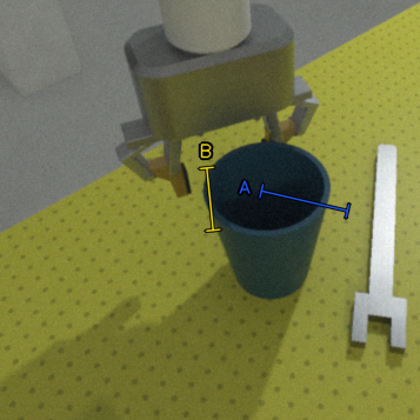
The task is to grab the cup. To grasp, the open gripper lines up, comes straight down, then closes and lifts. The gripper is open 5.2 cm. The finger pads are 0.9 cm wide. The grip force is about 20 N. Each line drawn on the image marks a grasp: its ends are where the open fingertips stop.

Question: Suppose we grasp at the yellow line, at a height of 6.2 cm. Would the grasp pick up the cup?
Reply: No.
